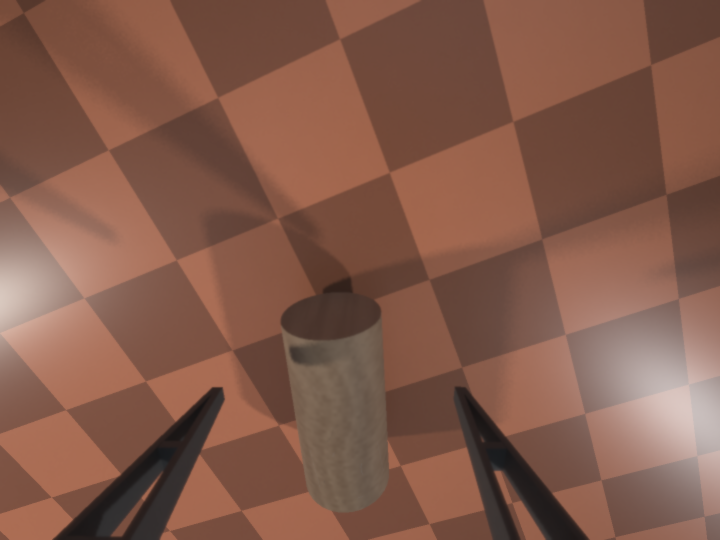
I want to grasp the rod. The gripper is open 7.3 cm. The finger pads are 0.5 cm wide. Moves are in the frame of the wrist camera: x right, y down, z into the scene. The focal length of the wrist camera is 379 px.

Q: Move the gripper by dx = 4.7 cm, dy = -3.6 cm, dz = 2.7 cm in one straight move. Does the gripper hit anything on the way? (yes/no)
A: yes
